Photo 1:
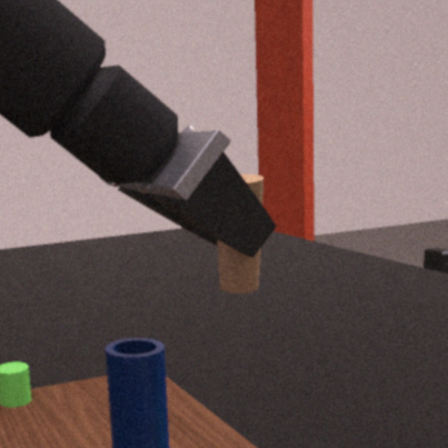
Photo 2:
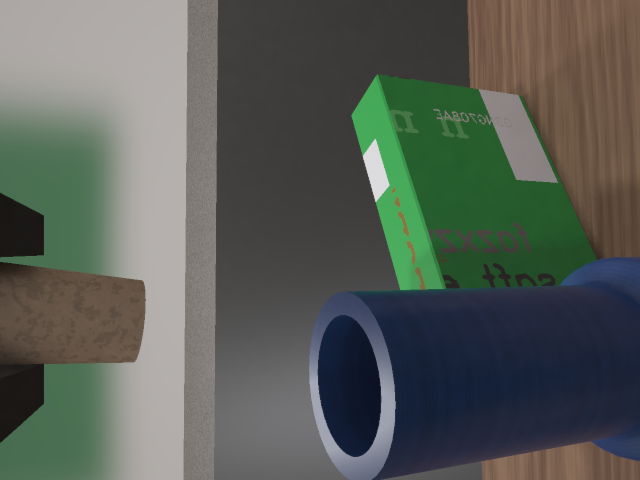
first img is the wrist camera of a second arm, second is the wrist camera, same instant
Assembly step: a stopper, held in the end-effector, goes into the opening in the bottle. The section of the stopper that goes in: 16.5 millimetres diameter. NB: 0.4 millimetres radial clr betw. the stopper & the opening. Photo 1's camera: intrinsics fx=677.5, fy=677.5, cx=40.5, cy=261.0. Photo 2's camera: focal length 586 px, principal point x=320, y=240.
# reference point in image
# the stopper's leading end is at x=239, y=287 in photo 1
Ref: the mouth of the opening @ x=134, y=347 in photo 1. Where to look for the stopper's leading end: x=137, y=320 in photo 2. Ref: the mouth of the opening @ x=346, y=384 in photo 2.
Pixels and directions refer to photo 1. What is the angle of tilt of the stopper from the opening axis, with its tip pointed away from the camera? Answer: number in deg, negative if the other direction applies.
6

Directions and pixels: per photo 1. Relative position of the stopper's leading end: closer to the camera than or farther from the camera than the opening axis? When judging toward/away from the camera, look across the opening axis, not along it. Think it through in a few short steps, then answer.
Photo 1: tip at x=239, y=287, opening at x=134, y=347
Photo 2: tip at x=137, y=320, opening at x=346, y=384
Let g be the gap along the axis, d the offset away from photo 1's camera, and s the offset to the right in photo 1
s ≈ 41.3 mm
In photo 1 it looks 21.7 mm out along the axis: 0.95 g + 0.32 d - 0.03 s = 21.7
In photo 2 it looks -14.6 mm across the axis (down is positive): 0.8 d - 0.6 s = -14.6
Solving: g = 19.9 mm, d = 12.7 mm
Answer: Farther

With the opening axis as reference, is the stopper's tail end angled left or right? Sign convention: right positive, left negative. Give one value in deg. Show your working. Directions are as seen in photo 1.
Tip at x=239, y=287
10 mm back along its center line: x=239, y=262
If it were straight, that would be at x=238, y=262
The difference has a component of 0.5 px right
At about 2.66 px/mm, that's 0.5 / 2.66 = 0.2 mm
Its tail end leans asin(0.2 / 10) = 1° that way, so its tip points left
Answer: 1

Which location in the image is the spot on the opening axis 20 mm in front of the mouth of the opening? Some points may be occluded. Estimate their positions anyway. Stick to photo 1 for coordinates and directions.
x=131, y=298

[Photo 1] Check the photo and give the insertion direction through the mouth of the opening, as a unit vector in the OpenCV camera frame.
[0.08, 0.98, 0.19]

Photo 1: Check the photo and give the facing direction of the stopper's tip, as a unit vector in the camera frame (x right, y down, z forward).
[0.09, 0.95, 0.30]

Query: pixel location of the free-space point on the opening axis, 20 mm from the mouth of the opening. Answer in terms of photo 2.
x=185, y=400

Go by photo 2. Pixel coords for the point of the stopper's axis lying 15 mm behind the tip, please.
x=44, y=315

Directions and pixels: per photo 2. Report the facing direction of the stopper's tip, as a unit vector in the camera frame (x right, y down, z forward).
[0.89, 0.12, 0.43]

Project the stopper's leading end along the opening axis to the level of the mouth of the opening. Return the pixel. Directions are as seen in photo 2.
x=243, y=316

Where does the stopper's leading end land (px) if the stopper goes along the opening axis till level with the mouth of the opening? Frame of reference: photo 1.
x=240, y=334

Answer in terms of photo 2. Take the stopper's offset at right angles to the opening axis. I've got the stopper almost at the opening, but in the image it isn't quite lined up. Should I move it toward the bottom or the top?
bottom

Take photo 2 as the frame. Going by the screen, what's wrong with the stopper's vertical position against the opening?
It's high
